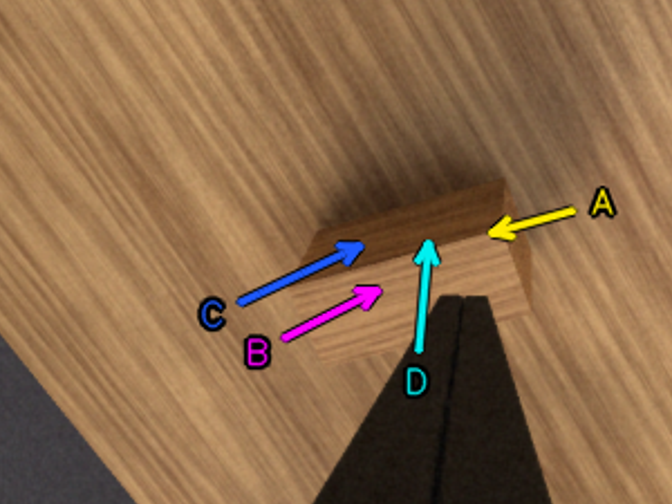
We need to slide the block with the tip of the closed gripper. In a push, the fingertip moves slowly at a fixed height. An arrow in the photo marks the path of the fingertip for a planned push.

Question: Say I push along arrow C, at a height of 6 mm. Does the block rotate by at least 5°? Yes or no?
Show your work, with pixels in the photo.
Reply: The push goes from [240, 302] to [359, 246].
In the photo, it goes mostly right.
The center of mass is at [417, 269]. Projected to the push's height, it's at [423, 249].
The push's line passes above the center of mass.
Pushing right, above the center of mass, turns it clockwise.
Answer: Yes
